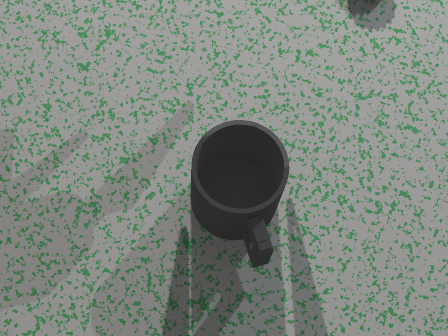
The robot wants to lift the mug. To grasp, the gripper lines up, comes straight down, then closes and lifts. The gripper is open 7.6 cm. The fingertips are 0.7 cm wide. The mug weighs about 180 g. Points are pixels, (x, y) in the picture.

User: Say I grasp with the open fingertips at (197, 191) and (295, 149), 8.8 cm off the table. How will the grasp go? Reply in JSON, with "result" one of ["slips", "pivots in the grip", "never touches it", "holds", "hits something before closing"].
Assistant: {"result": "never touches it"}
